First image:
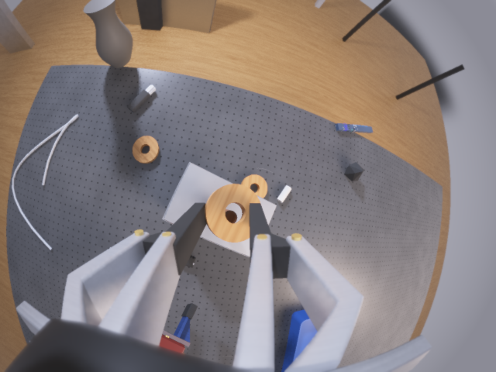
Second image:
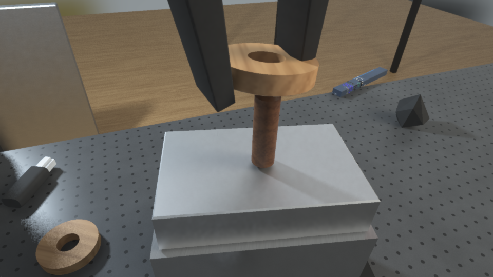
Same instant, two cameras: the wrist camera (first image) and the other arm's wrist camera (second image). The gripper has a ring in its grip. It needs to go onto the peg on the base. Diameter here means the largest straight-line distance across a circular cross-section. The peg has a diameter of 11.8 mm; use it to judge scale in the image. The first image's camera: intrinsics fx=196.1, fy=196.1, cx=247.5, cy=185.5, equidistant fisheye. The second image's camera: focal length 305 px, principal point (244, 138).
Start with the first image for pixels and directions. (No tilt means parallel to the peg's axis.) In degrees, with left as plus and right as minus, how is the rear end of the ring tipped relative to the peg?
-5.5°
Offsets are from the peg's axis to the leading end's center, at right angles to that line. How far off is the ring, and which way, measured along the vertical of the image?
4.0 mm toward the top
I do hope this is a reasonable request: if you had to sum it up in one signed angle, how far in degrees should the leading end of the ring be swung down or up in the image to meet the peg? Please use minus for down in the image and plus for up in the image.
+3.1°
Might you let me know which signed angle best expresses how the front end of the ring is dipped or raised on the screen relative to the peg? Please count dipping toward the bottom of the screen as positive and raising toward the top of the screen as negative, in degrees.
+3.1°
